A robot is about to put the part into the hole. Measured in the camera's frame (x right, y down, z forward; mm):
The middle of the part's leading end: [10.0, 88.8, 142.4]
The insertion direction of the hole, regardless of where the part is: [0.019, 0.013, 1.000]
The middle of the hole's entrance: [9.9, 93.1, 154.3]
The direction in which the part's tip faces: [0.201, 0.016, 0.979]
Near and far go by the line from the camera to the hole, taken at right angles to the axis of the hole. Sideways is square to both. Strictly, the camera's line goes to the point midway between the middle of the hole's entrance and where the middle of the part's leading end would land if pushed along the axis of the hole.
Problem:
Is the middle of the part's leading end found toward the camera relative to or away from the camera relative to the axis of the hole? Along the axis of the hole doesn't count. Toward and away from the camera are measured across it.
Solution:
Toward
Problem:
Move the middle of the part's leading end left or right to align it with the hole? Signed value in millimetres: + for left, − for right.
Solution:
0.6
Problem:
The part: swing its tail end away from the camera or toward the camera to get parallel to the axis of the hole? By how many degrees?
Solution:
Away, 1°
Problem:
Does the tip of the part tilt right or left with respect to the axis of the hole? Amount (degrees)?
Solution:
Right, 10°
